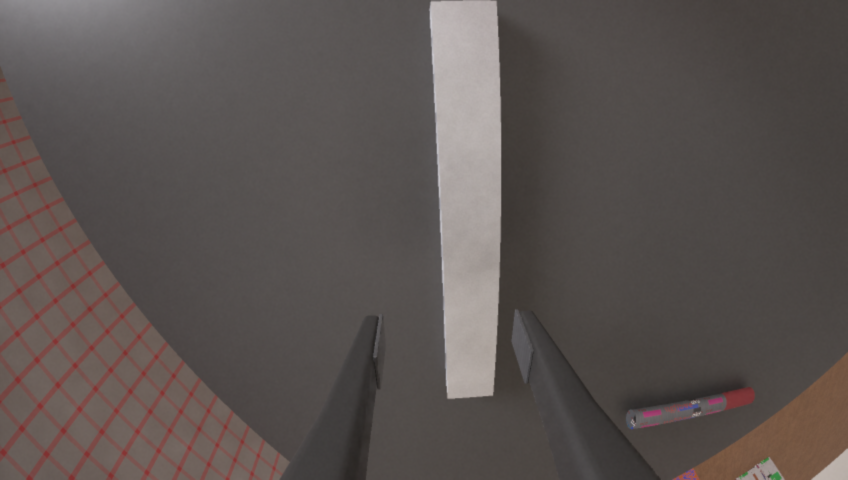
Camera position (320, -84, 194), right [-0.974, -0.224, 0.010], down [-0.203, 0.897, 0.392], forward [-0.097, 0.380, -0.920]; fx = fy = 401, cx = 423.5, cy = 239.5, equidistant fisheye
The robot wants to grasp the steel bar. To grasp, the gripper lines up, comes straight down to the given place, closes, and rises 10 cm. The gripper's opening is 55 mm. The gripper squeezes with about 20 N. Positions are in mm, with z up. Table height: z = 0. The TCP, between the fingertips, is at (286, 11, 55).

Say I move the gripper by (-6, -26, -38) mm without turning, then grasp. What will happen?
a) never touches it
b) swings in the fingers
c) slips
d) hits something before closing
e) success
e
